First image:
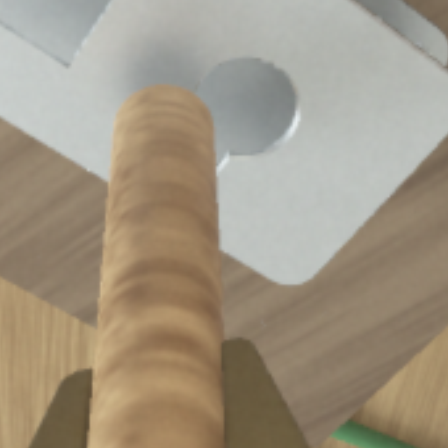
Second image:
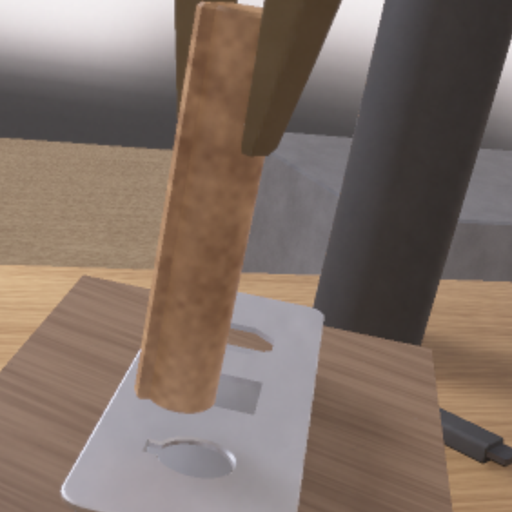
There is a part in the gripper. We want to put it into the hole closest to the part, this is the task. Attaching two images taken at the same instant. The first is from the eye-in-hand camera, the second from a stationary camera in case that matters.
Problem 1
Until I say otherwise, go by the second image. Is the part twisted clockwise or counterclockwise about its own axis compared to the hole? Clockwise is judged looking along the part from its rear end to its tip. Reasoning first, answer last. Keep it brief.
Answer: Across its tip, its midline runs from [144, 396] to [215, 401]
Matched to the hole, that would run from [144, 390] to [215, 407]
So it's rolled about 21° counterclockwise
=> Counterclockwise
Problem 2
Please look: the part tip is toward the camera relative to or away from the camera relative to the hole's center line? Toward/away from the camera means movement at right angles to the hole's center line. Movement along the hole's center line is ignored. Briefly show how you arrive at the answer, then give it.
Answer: The second image: tip at [179, 398], hole at [195, 456]
The first image: tip at [163, 129], hole at [244, 110]
Let g be the gap along the axis, d the offset away from the second image's camera, and s the offset to the right in the second image
s ≈ -5.5 mm
In the second image it looks 11.2 mm out along the axis: 0.88 g + 0.48 d + 0.01 s = 11.2
In the first image it looks -11.8 mm across the axis (right is positive): -0.79 d + 0.61 s = -11.8
Solving: g = 7.0 mm, d = 10.7 mm
=> Away
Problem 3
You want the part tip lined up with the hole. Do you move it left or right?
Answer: Right
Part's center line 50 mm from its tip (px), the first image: [160, 343]
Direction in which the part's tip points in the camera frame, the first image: [0.01, -0.68, 0.73]
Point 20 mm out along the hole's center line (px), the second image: [213, 368]
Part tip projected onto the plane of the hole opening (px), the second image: [174, 428]
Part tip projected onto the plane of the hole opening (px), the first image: [163, 106]
